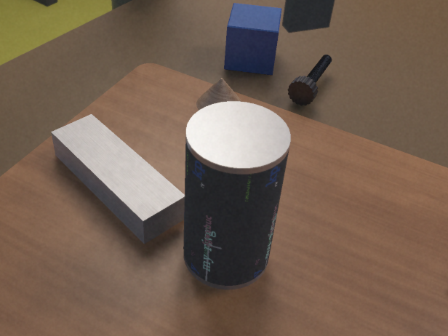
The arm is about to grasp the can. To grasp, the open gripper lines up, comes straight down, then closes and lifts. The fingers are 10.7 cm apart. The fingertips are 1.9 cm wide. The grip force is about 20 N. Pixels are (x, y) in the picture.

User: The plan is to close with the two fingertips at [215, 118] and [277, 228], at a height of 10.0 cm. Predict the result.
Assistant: It's held firmly, and lifts cleanly.
